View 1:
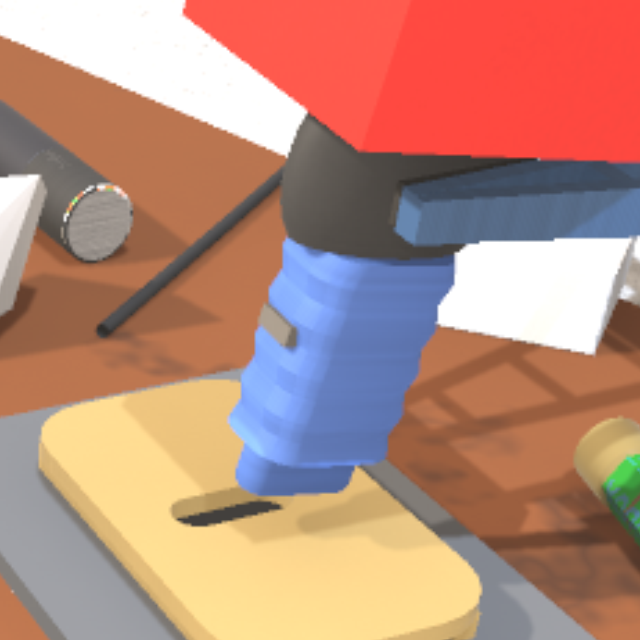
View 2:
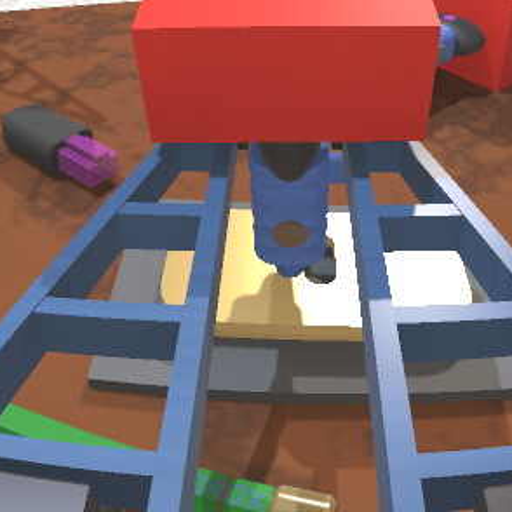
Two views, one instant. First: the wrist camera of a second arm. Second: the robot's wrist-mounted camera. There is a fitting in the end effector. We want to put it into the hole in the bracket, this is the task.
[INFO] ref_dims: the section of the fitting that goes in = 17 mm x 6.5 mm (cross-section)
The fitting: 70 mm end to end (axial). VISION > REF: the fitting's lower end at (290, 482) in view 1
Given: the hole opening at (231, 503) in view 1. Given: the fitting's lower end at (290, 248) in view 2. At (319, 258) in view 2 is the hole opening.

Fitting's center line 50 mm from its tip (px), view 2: (288, 57)
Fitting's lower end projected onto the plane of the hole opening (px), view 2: (289, 269)
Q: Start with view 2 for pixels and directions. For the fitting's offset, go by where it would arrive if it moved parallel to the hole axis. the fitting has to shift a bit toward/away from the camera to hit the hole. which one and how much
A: away, 5 mm
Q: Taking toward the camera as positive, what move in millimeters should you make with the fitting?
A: -5 mm
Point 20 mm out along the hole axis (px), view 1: (248, 368)
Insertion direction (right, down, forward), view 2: [-0.03, 0.88, 0.47]
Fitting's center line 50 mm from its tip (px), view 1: (428, 94)
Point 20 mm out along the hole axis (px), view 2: (326, 187)
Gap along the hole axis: 6 mm
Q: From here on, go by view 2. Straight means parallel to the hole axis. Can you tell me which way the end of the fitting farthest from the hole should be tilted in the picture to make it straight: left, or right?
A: Right
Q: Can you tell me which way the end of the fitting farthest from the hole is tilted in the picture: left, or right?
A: Left
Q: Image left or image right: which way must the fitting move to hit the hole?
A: Image right
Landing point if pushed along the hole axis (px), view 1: (284, 522)
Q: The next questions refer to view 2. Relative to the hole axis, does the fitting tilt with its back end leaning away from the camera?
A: No
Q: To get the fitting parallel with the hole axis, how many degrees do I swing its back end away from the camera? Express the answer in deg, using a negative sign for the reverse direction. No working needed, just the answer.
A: +10
